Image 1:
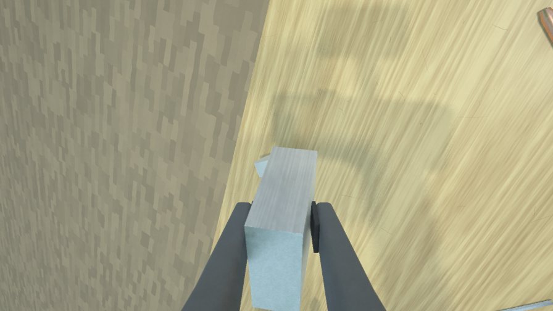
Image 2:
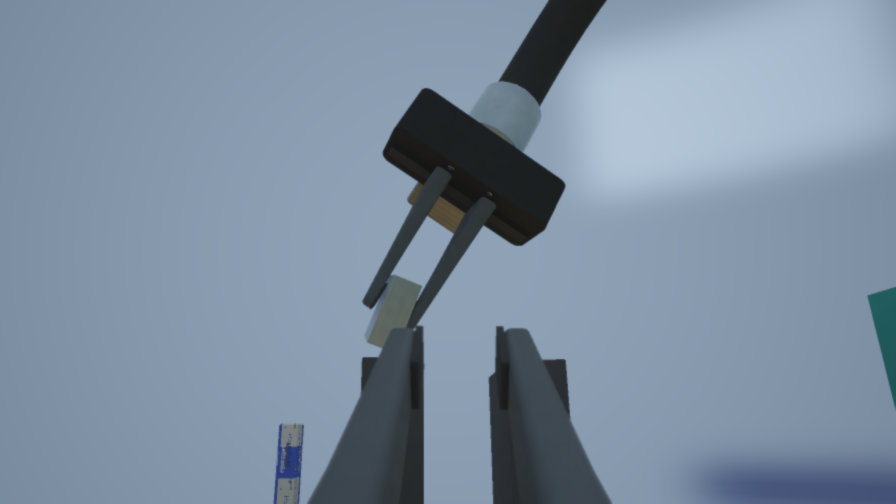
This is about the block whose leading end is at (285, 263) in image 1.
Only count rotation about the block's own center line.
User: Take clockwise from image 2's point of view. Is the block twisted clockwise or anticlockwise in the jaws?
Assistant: Anticlockwise

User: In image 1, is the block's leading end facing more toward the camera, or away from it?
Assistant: Away

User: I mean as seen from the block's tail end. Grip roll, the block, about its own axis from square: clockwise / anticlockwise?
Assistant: Clockwise

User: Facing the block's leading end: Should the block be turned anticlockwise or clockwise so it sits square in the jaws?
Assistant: Clockwise

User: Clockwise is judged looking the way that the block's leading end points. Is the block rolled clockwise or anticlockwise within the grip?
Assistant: Clockwise
